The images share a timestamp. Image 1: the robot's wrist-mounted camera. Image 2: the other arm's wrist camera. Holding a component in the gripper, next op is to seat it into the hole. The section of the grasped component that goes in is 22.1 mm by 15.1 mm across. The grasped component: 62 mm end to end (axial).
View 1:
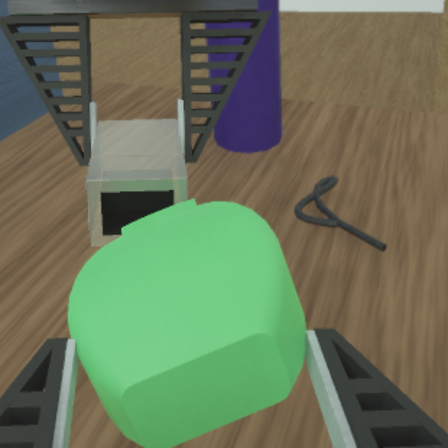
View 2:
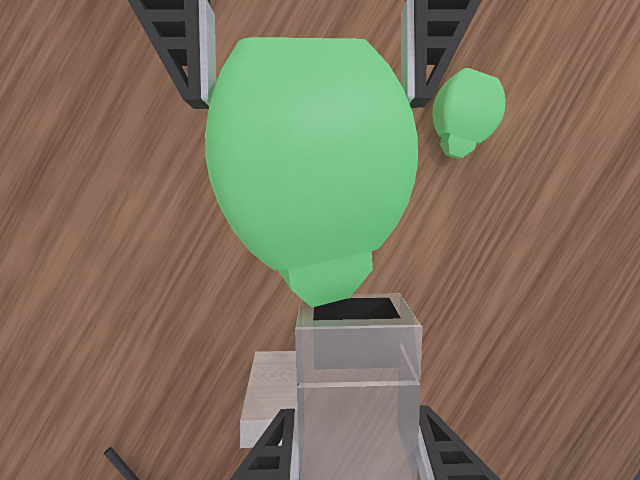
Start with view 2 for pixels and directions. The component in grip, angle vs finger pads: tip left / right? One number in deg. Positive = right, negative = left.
5

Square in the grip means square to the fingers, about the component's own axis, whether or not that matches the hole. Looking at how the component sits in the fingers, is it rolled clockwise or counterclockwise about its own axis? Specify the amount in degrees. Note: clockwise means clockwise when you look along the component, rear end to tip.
20° counterclockwise

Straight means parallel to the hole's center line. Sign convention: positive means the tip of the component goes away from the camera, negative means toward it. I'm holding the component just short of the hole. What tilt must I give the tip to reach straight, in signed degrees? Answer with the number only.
-6

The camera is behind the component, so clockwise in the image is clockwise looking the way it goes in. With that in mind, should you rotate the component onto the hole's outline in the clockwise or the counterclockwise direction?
Rotate it in the clockwise direction.

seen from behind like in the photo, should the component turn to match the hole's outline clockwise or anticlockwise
clockwise

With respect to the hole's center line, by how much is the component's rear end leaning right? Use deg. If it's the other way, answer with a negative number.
-5

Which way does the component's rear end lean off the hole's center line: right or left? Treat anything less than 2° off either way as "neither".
Left

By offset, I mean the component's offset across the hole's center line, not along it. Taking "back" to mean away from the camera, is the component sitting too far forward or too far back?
too far back

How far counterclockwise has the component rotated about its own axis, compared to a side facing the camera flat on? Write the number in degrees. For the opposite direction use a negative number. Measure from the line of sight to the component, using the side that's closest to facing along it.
18
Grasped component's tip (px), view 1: x=163, y=221
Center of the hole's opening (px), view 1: x=137, y=213
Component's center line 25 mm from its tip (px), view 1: x=176, y=270
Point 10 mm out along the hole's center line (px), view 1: x=137, y=232
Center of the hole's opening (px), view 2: x=354, y=307
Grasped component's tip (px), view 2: x=326, y=297
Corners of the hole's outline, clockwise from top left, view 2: x=314, y=298, x=389, y=297, x=401, y=318, x=313, y=320
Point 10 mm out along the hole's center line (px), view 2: x=354, y=272
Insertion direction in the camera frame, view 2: [0.01, 0.99, 0.16]
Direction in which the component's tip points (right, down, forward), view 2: [0.09, 0.96, 0.25]
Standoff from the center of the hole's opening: 2.8 mm
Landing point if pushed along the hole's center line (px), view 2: x=326, y=306
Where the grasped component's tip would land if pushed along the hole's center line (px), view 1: x=162, y=216

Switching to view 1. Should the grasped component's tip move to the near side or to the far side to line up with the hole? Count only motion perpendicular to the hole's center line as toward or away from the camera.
Near side
